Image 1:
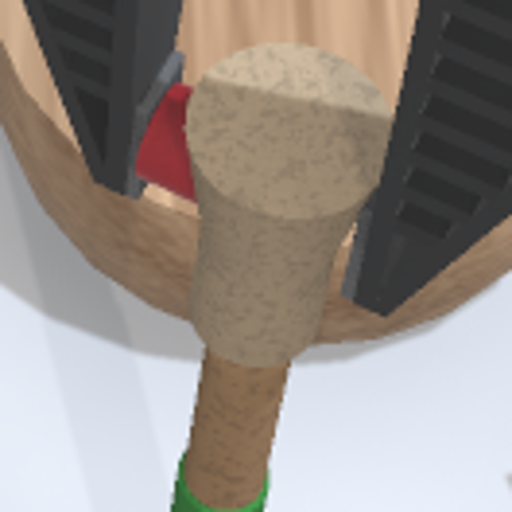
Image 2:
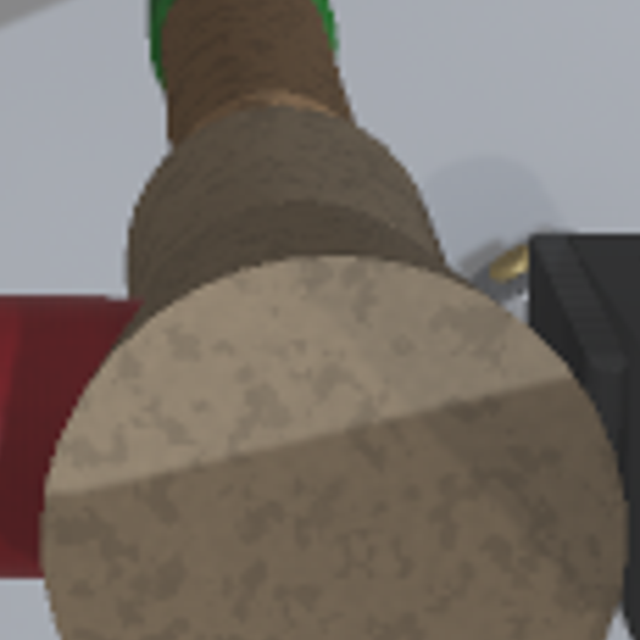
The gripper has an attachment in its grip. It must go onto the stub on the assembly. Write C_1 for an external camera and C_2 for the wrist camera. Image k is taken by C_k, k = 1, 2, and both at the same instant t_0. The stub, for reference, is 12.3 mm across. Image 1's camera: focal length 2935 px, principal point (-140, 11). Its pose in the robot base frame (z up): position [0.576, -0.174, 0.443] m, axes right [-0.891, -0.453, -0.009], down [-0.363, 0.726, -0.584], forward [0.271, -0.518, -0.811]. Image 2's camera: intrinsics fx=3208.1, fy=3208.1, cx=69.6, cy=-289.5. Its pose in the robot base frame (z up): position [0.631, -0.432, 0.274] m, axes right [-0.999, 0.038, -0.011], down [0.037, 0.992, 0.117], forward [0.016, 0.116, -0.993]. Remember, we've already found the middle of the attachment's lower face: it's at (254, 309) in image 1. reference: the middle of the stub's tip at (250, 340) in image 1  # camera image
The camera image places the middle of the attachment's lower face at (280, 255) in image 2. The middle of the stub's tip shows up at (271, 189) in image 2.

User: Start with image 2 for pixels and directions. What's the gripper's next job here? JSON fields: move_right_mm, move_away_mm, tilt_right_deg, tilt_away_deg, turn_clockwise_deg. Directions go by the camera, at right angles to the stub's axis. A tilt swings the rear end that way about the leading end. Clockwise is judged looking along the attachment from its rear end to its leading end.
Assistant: {"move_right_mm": 0.3, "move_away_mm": -1.1, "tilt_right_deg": 0, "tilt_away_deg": 0, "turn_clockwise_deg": 0}
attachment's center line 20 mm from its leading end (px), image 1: (269, 233)
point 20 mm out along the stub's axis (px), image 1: (265, 267)
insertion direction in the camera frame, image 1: [0.01, 0.58, 0.81]
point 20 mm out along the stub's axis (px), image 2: (290, 284)
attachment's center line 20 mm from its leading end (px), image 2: (300, 364)
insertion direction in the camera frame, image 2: [0.01, -0.12, 0.99]
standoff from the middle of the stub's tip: 10 mm
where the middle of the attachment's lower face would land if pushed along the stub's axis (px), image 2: (271, 207)
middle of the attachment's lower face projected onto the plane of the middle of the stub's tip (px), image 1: (246, 347)
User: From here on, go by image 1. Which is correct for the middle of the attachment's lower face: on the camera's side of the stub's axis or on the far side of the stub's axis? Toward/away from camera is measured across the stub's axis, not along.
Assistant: camera's side
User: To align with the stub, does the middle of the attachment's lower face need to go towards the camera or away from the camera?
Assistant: away
